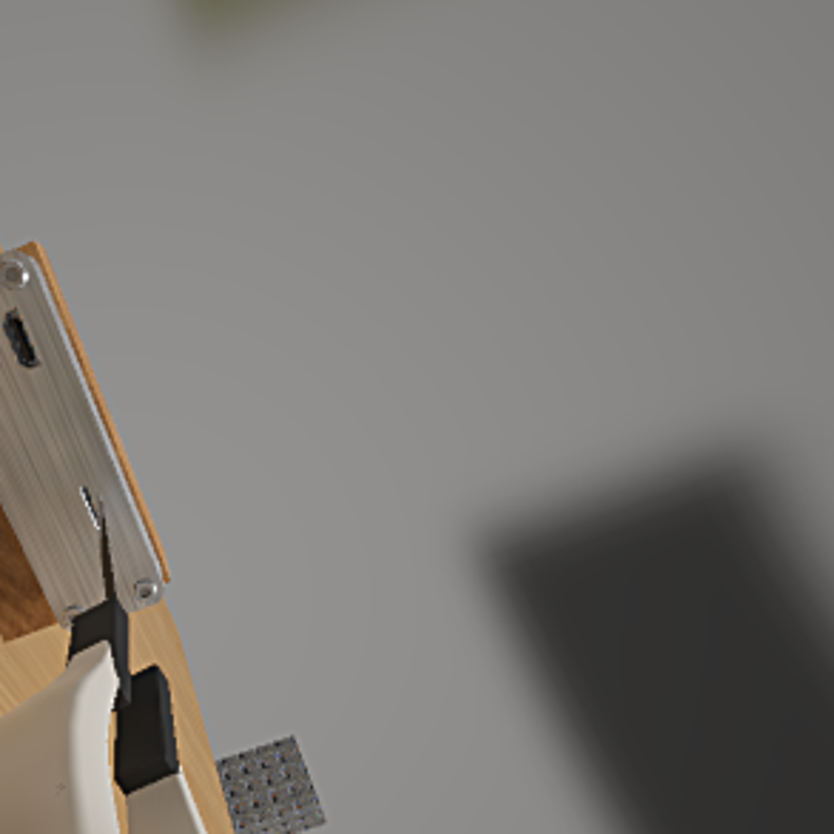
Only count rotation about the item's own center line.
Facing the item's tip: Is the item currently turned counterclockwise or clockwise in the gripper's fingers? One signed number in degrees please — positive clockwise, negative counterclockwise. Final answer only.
-31
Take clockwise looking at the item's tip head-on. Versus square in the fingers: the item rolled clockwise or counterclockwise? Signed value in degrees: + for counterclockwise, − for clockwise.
+31
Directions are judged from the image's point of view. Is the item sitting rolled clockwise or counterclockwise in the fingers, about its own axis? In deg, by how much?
clockwise, 31 degrees
